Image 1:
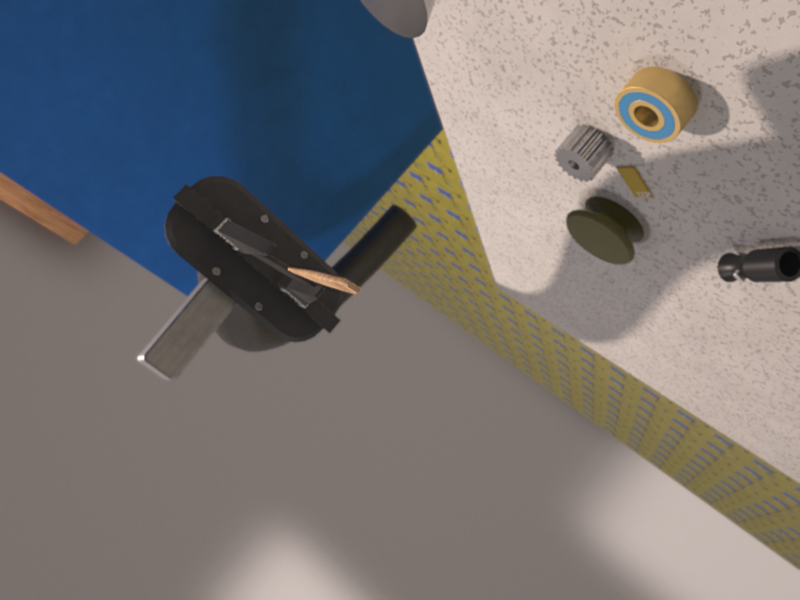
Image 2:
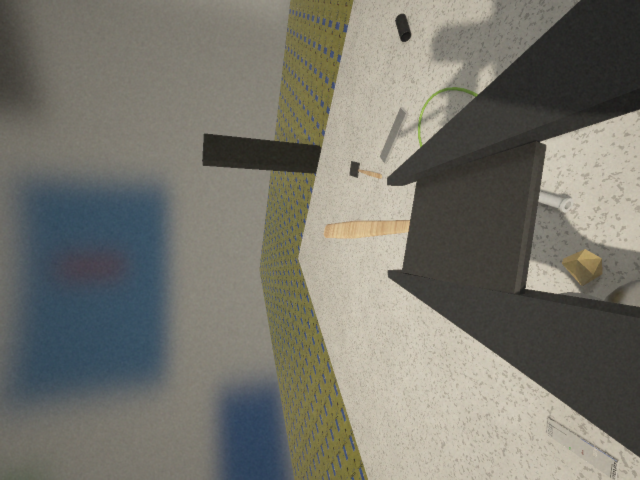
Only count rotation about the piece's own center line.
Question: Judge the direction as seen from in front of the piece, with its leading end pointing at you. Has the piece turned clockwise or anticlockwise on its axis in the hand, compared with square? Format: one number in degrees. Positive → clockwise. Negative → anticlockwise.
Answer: -11
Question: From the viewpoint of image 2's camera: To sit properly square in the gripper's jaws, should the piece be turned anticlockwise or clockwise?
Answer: anticlockwise
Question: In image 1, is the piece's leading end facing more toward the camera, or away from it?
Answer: toward
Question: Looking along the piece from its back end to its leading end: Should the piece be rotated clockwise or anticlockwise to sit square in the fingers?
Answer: anticlockwise
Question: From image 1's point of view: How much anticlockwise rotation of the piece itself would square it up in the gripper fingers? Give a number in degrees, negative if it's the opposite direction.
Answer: -11
